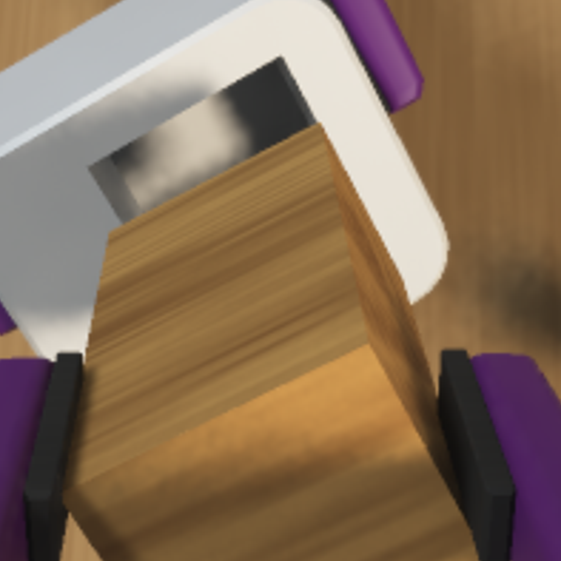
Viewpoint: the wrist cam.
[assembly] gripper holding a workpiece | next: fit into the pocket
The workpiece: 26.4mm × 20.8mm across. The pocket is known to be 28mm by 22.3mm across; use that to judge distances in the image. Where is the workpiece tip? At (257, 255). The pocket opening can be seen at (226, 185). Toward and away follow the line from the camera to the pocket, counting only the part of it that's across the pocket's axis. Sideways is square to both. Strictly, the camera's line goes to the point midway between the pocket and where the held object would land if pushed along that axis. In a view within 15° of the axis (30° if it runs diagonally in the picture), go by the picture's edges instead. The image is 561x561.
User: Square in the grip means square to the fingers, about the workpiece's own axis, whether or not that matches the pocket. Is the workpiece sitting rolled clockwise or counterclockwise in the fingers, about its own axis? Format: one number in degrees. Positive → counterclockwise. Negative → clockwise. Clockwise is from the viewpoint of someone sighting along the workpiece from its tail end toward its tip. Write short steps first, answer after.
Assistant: Across its tip, its midline runs from (155, 307) to (362, 202)
Square in the fingers, that would run from (139, 256) to (374, 254)
So it's rolled about 28° counterclockwise
So: 28
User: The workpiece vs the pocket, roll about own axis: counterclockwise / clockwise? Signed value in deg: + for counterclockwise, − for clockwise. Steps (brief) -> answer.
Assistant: Across its tip, its midline runs from (155, 307) to (362, 202)
Matched to the pocket, that would run from (155, 308) to (362, 201)
So it's rolled about 0°
So: 0
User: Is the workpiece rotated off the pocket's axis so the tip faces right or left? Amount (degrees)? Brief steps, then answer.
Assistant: Tip at (257, 255)
50 mm back along its center line: (270, 466)
If it were straight, that would be at (345, 460)
The difference has a component of 72.0 px left
At about 12.06 px/mm, that's 72.0 / 12.06 = 6.0 mm
Its tail end leans asin(6.0 / 50) = 7° that way, so its tip points right
So: right, 7°
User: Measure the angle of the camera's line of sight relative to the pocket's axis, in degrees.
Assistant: 19°
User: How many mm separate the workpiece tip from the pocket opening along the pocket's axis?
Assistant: 25.6 mm
